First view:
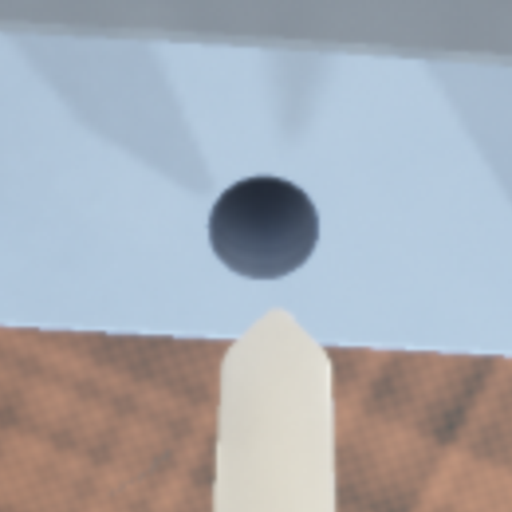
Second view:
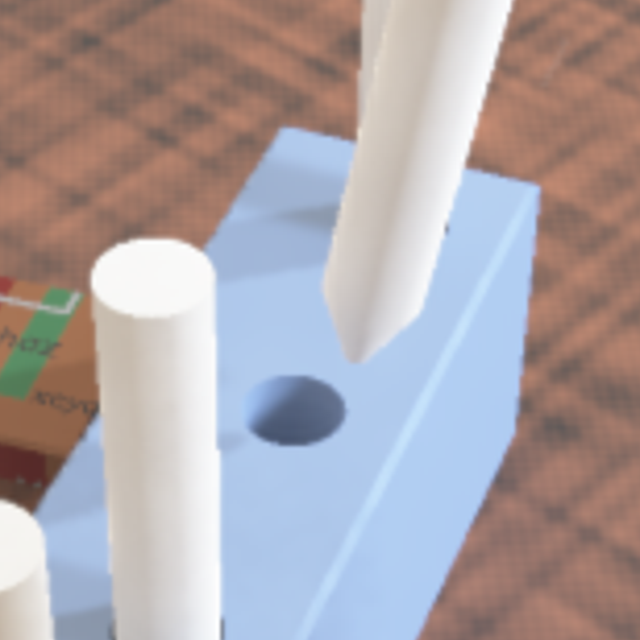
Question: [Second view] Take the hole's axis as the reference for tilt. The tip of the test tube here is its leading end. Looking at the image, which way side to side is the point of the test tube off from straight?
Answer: Left
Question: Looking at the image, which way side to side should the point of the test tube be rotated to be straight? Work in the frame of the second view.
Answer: Right
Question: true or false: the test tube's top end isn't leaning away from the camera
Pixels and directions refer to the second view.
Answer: true
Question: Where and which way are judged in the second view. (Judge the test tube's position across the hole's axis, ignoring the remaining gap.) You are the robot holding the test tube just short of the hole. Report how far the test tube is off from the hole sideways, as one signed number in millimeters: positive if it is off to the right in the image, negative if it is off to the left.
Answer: +5.4 mm
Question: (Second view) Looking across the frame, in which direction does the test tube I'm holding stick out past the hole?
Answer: To the right.
